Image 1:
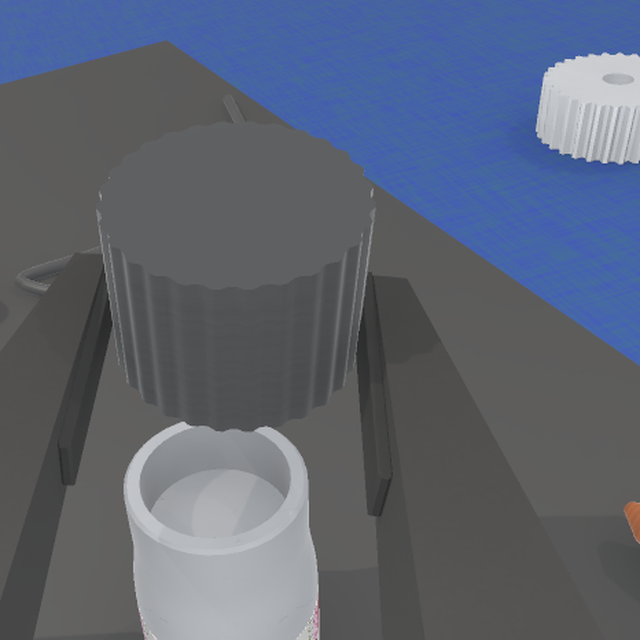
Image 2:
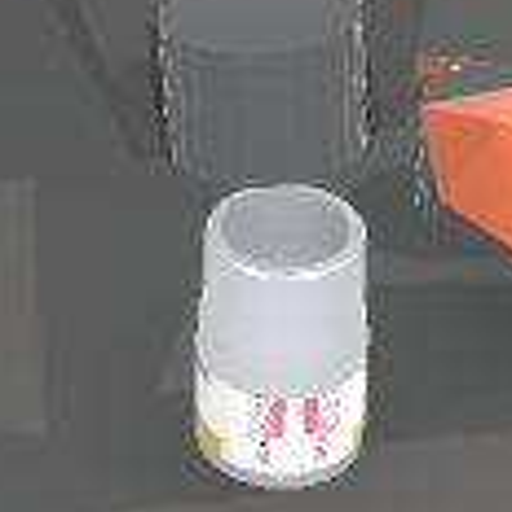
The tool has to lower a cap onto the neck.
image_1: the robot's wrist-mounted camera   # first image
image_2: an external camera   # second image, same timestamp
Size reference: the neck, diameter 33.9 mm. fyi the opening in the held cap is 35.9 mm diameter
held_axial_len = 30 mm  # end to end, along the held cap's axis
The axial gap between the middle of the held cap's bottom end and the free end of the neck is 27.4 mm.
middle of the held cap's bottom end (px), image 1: [235, 337]
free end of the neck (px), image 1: [214, 477]
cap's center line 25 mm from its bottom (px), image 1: [234, 221]
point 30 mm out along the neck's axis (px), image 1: [200, 351]
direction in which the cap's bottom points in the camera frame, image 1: [0.07, 0.72, 0.69]
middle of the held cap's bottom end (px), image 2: [267, 140]
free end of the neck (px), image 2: [285, 228]
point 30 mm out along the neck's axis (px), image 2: [289, 111]
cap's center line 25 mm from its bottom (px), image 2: [260, 31]
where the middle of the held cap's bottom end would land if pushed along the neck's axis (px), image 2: [264, 247]
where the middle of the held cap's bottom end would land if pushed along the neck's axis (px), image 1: [244, 451]
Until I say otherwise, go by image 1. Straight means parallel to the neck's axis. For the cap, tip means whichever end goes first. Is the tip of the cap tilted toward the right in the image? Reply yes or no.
no
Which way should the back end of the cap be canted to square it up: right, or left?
It should be canted left.
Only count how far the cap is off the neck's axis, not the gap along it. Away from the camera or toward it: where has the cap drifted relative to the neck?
Away from it
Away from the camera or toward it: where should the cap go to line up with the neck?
Toward it
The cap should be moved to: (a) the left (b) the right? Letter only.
a
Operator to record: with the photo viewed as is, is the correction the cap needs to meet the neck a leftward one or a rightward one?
Leftward
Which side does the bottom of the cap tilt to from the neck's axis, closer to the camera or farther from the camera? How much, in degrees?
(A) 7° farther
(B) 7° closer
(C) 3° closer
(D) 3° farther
A
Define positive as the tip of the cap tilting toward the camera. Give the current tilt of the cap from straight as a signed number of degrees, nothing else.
-7
